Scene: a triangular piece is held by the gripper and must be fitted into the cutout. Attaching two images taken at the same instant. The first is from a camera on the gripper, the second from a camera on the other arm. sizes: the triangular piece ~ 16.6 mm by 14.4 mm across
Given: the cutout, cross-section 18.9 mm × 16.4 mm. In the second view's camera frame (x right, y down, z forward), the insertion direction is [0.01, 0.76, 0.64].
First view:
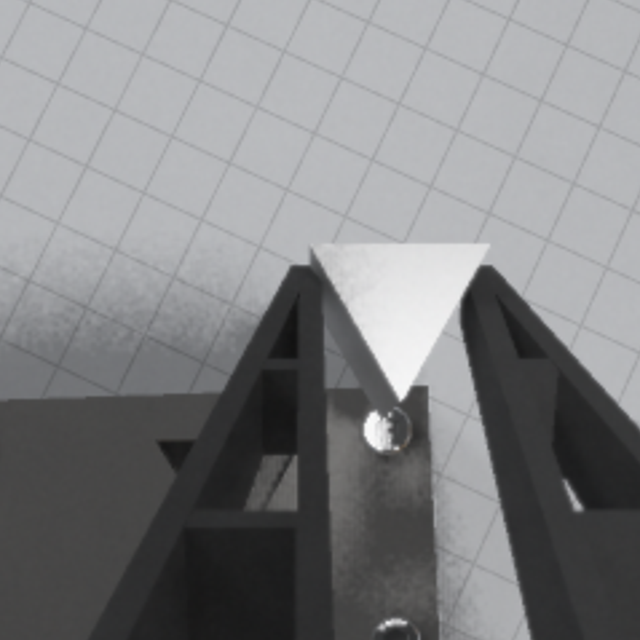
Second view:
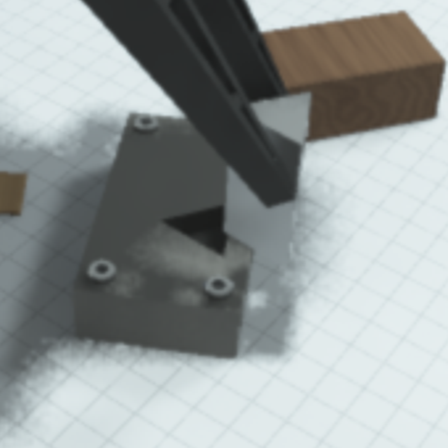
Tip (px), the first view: x=380, y=337
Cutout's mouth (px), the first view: x=231, y=481
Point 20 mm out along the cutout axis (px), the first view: x=221, y=478
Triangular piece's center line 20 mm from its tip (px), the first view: x=391, y=314
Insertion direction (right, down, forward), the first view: [0.00, 0.13, 0.99]
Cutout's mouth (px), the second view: x=206, y=226
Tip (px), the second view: x=269, y=238
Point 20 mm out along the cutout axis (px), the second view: x=209, y=160
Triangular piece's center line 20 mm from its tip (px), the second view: x=277, y=164
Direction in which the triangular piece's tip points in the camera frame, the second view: [0.01, 0.76, 0.64]
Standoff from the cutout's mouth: 17 mm
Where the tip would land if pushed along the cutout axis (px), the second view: x=263, y=292
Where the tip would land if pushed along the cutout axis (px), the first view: x=373, y=353

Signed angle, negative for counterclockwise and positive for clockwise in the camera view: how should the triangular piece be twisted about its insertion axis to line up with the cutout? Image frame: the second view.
-2°

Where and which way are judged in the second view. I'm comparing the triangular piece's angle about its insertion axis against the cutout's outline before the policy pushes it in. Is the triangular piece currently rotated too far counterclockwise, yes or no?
No.

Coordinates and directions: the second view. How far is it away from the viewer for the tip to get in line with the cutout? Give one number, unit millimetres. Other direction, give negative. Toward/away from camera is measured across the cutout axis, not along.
20

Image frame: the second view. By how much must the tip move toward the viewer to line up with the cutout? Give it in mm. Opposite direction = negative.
-20

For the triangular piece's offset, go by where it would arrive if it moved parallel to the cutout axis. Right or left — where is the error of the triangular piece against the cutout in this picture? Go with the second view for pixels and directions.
Right
